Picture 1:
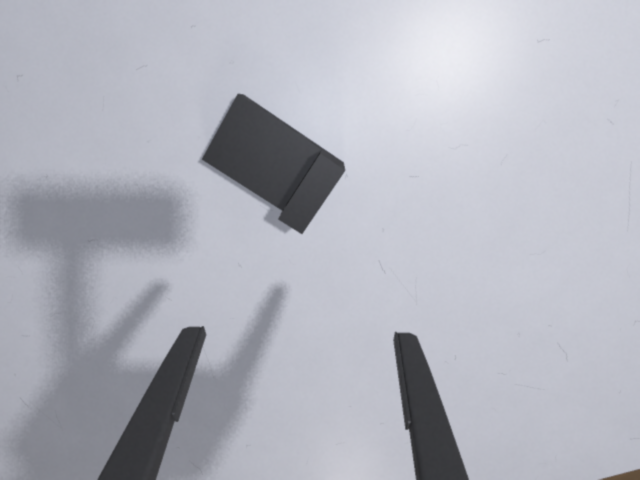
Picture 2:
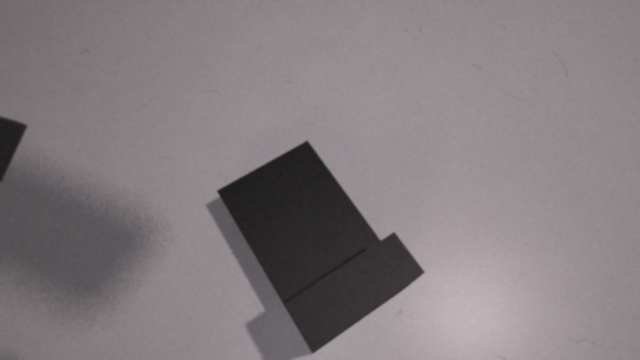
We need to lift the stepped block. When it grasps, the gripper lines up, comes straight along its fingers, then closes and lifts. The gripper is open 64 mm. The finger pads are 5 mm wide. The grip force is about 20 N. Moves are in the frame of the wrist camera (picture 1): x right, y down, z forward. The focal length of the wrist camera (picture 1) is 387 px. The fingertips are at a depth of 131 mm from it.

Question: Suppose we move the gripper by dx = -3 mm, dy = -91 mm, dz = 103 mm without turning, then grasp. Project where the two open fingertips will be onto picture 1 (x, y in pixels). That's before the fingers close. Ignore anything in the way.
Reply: (251, 141) and (356, 143)

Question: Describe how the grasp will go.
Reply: A finger catches its edge, and pushes it aside.

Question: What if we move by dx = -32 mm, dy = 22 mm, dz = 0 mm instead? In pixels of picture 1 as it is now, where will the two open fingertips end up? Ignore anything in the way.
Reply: (112, 394) and (300, 400)

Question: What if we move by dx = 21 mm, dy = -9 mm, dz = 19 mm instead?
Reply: (273, 296) and (438, 300)

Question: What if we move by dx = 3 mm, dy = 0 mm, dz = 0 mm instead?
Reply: (214, 330) and (402, 335)

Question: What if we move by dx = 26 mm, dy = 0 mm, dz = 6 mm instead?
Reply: (283, 326) and (464, 331)

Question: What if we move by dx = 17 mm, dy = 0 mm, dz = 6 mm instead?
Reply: (257, 326) and (438, 331)

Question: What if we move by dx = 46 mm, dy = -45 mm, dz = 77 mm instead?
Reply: (333, 214) and (452, 216)

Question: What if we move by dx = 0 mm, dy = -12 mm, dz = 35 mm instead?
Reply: (229, 282) and (378, 286)
